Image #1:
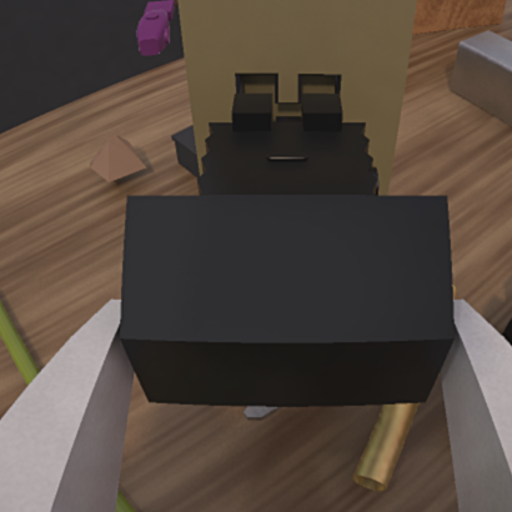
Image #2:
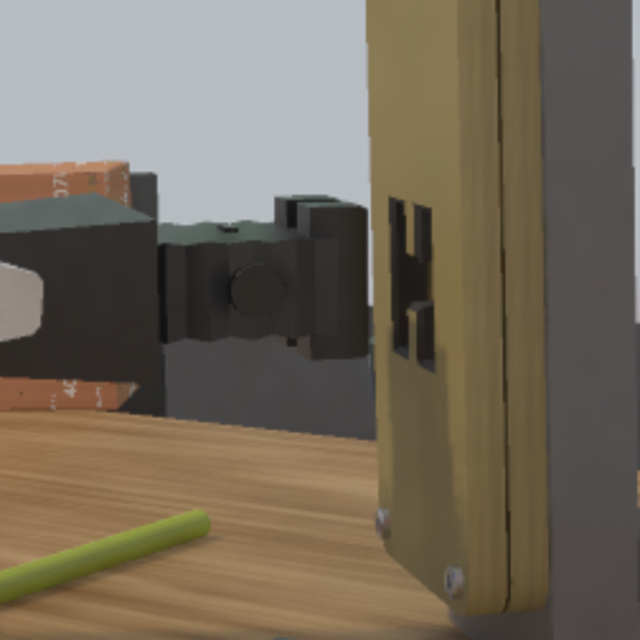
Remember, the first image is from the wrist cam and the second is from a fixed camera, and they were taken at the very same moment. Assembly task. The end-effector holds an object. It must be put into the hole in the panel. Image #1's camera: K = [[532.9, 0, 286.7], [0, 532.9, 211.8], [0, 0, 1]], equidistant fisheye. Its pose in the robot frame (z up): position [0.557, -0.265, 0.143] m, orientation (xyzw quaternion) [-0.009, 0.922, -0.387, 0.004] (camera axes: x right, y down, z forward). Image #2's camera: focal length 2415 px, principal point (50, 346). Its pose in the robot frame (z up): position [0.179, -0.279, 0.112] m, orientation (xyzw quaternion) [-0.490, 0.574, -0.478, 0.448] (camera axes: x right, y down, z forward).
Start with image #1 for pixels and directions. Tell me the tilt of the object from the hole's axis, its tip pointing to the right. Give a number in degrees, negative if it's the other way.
-1
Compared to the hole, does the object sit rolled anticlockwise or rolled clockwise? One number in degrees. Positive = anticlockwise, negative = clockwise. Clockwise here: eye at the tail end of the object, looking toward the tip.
0
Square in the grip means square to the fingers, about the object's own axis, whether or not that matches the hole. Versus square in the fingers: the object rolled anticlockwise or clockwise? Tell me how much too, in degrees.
0°
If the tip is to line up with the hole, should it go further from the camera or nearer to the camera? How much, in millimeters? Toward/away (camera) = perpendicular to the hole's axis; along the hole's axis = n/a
2 mm further
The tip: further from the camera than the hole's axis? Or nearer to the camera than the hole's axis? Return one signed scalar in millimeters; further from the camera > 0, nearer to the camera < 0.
-2
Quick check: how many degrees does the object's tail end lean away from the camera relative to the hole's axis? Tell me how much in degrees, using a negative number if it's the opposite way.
-1
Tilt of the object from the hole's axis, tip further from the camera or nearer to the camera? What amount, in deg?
1° further
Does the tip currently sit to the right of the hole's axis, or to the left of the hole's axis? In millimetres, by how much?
0 mm
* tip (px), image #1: (287, 133)
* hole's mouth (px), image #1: (288, 117)
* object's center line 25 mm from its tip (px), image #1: (287, 202)
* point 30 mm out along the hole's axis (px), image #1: (285, 195)
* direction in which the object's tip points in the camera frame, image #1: [0.00, -0.68, 0.73]
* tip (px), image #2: (349, 273)
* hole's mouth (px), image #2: (411, 282)
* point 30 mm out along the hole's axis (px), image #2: (229, 293)
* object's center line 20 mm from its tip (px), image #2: (228, 278)
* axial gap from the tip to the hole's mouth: 10 mm
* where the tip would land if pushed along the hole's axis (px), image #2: (410, 270)
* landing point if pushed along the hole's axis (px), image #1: (288, 110)
